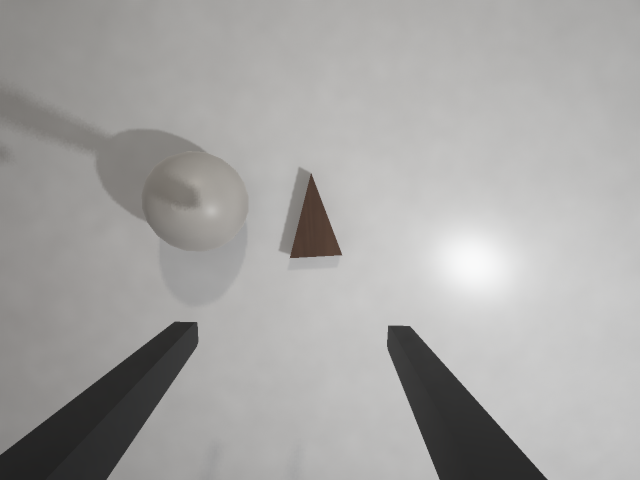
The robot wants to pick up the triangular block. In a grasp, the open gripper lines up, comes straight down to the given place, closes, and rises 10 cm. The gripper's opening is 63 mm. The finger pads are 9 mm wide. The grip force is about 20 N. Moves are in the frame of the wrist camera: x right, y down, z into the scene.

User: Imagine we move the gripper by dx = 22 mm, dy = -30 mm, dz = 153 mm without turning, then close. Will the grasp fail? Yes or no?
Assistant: Yes

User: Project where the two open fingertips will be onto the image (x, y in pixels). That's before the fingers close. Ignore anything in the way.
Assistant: [297, 240] and [374, 242]
